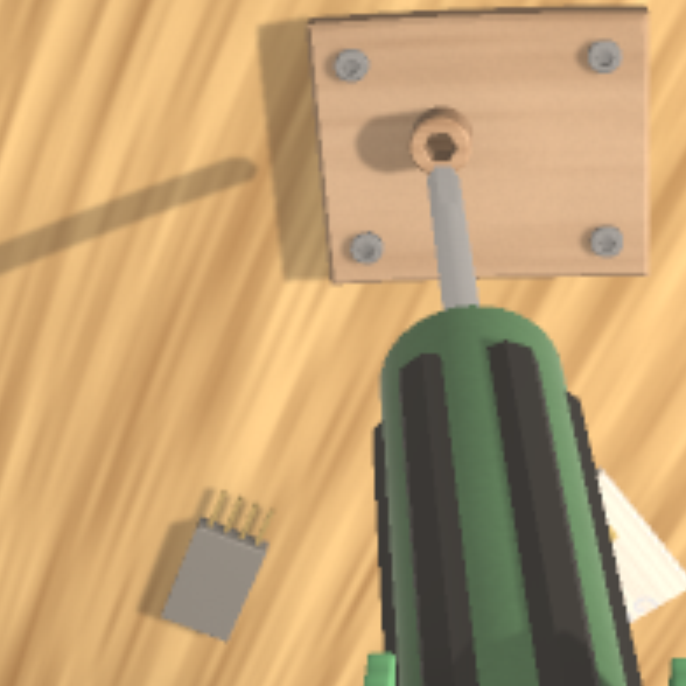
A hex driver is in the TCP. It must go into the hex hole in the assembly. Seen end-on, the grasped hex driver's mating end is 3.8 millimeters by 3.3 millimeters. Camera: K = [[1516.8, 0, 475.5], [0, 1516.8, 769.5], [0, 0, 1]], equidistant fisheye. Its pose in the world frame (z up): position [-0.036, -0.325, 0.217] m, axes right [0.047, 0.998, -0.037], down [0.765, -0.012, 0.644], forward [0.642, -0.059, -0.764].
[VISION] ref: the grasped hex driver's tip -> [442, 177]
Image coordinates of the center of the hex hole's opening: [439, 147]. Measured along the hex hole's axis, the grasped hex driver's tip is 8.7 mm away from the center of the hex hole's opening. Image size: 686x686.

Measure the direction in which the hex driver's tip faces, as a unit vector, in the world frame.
[-0.18, -0.11, -0.98]
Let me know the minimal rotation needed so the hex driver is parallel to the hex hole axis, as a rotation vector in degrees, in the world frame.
[6, -10, 0]
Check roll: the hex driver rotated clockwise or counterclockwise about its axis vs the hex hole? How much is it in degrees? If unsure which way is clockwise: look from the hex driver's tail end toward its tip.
Can't tell exactly from this view: probably between 22° clockwise and 7° counterclockwise. I'd look again from closer, or from another side.
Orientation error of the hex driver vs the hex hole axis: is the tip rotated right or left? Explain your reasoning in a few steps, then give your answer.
Tip at [442, 177]
50 mm back along its center line: [477, 428]
If it were straight, that would be at [411, 347]
The difference has a component of 82.4 px right
At about 11.05 px/mm, that's 82.4 / 11.05 = 7.5 mm
Its tail end leans asin(7.5 / 50) = 9° that way, so its tip points left
Answer: left
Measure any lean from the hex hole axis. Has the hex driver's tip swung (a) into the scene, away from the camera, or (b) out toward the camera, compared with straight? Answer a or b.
b
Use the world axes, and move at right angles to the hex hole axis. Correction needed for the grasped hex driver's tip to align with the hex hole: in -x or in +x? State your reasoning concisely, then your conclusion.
Move right ≈ -1.1 mm, along [0.24, 0.97, 0.00]
Move away from the camera ≈ -0.9 mm, along [0.97, -0.24, 0.00]
x: -1.1 × 0.24 + -0.9 × 0.97 = -1.1 mm
Answer: -x
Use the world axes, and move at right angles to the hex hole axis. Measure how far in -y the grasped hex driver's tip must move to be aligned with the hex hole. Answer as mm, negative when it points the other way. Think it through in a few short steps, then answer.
Move right ≈ -1.1 mm, along [0.24, 0.97, 0.00]
Move away from the camera ≈ -0.9 mm, along [0.97, -0.24, 0.00]
y: -1.1 × 0.97 + -0.9 × -0.24 = -0.9 mm
Answer: +0.9
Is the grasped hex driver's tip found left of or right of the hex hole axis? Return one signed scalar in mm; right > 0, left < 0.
+1.1
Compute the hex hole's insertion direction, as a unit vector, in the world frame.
[0.00, 0.00, -1.00]
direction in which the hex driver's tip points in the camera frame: [-0.08, -0.76, 0.64]
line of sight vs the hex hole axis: 17°
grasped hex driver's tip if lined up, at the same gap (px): [435, 168]
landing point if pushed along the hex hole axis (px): [446, 156]
